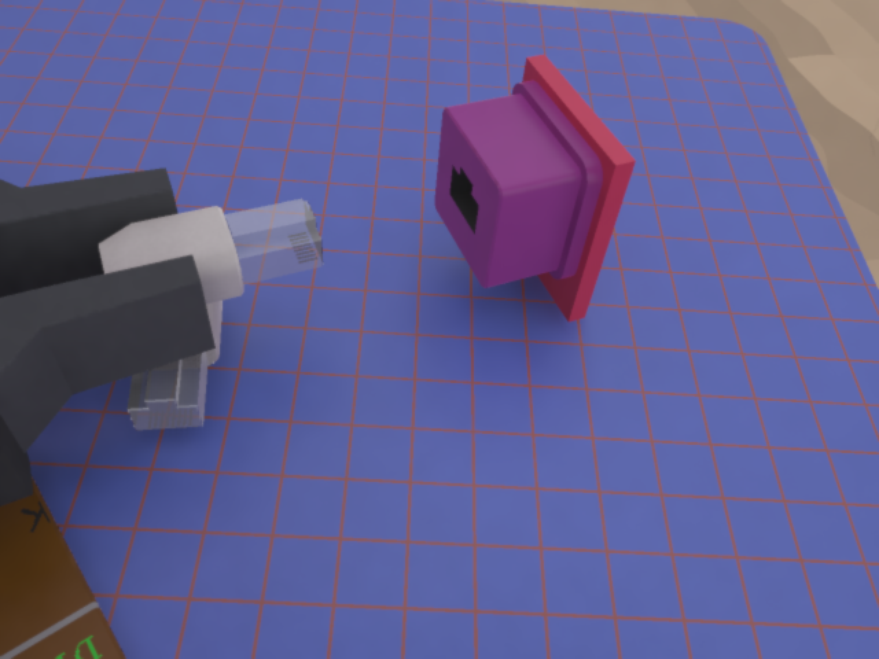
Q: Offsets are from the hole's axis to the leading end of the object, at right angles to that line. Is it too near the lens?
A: No

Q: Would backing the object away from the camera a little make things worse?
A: Yes

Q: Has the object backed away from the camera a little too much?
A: Yes
